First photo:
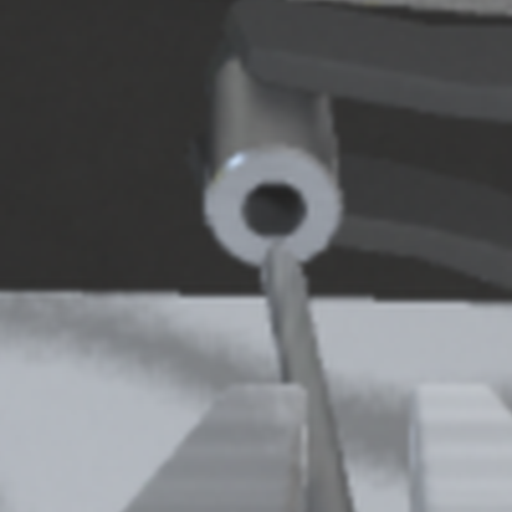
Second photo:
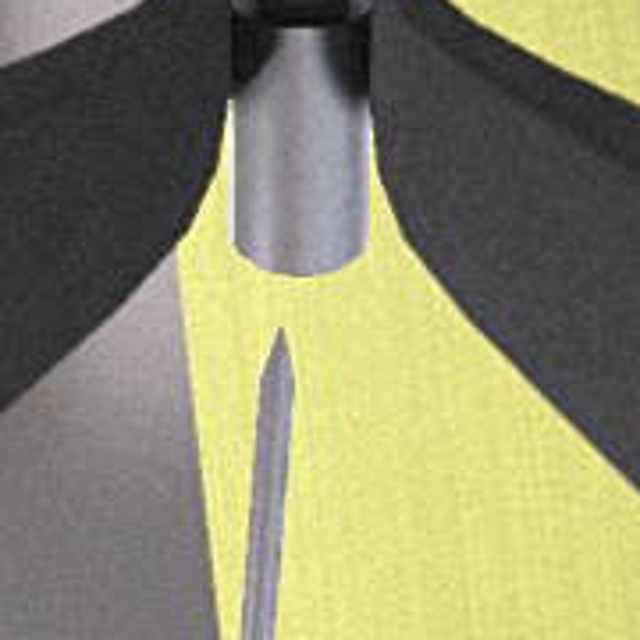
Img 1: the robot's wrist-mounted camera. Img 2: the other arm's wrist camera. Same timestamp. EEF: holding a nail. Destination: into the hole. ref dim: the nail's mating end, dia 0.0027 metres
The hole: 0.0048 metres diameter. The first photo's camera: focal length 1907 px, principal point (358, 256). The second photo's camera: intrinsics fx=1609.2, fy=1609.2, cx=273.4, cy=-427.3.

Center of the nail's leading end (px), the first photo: (275, 242)
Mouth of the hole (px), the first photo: (273, 210)
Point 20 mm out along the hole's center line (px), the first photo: (281, 354)
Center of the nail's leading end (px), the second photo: (281, 328)
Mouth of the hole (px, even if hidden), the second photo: (299, 239)
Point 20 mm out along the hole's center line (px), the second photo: (297, 486)
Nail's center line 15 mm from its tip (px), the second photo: (267, 516)
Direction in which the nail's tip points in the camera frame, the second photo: [0.07, -0.99, -0.12]
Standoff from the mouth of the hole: 7.4 mm
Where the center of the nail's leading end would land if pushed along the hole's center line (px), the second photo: (282, 235)
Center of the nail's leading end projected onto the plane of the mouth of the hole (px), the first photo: (273, 193)

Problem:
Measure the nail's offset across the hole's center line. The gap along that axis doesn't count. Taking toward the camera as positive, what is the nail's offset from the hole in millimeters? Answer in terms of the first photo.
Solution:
1.3 mm

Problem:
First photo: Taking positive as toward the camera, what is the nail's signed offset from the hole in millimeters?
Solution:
+1.3 mm

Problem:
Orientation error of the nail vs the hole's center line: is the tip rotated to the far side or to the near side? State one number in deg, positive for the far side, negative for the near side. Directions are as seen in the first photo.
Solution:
+3

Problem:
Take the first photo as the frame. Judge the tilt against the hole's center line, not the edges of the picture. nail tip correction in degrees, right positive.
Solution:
4

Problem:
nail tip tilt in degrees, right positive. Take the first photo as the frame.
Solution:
-4

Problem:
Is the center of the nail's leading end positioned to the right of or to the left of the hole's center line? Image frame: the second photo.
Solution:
Left

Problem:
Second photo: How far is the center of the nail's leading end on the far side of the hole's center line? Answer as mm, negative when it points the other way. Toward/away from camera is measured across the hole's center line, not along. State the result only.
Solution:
+0.4

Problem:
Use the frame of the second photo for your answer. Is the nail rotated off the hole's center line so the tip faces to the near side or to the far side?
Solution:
Far side

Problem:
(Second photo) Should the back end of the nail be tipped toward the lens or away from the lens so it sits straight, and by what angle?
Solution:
Away from the lens, 3°
